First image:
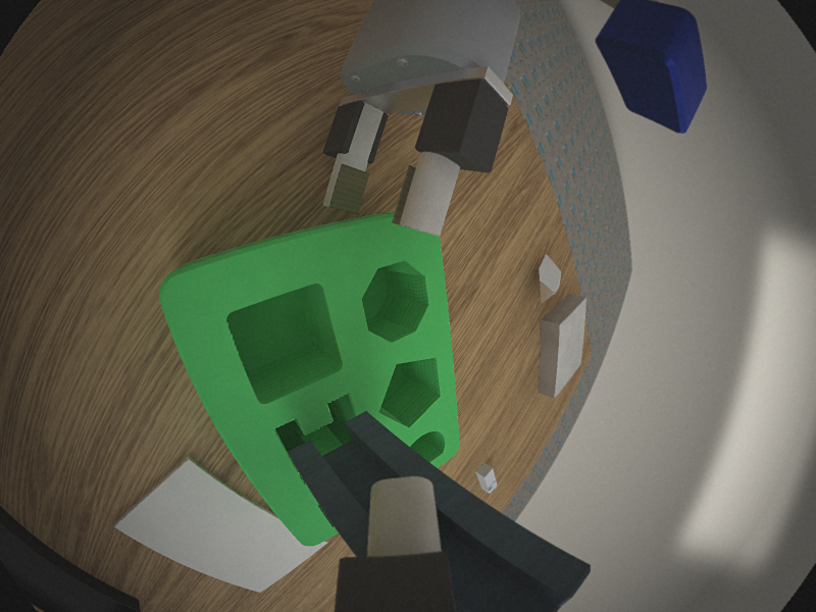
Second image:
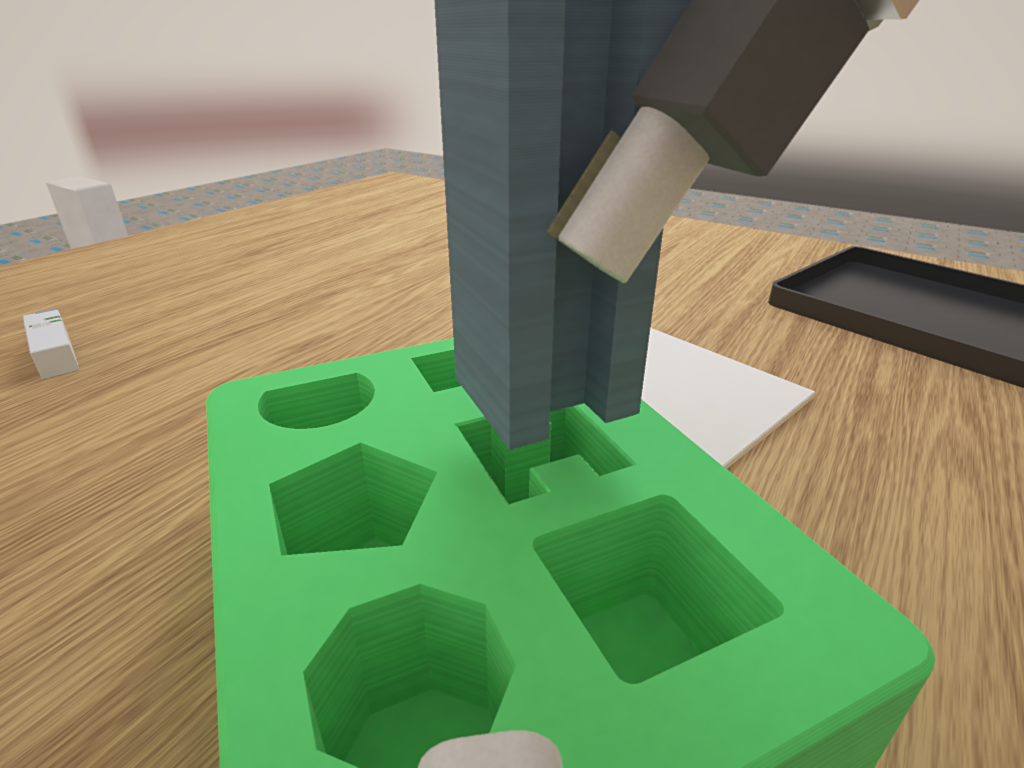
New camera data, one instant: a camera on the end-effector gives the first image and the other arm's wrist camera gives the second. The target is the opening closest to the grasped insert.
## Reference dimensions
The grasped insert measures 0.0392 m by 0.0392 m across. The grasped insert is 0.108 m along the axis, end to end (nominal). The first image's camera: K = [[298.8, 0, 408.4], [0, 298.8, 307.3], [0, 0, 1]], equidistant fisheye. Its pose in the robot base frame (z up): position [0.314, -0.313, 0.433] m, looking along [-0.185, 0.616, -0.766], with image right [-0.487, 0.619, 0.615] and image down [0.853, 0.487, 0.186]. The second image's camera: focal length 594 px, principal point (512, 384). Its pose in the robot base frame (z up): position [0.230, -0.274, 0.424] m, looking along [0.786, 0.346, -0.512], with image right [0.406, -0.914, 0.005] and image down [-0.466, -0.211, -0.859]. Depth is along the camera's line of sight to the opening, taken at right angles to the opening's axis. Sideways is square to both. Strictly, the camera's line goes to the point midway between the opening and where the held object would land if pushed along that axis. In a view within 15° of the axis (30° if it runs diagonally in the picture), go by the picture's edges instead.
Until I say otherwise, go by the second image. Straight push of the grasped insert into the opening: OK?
Yes. It's lined up and straight, so guide it straight in.
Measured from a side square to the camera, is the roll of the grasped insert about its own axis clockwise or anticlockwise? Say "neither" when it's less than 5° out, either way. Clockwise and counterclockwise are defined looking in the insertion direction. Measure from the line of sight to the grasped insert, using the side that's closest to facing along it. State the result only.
Anticlockwise
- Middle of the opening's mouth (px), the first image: (325, 441)
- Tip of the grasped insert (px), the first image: (339, 459)
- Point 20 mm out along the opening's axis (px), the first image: (343, 464)
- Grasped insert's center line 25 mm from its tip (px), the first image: (367, 492)
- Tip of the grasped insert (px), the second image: (543, 398)
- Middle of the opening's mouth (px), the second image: (541, 443)
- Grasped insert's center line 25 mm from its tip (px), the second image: (545, 319)
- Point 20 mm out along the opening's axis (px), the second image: (543, 386)
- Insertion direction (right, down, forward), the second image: [0.00, 0.86, 0.51]
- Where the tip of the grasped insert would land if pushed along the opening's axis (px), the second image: (541, 443)
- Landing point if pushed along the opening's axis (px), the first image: (325, 441)
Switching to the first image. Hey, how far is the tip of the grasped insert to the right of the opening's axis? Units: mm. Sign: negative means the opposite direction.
0
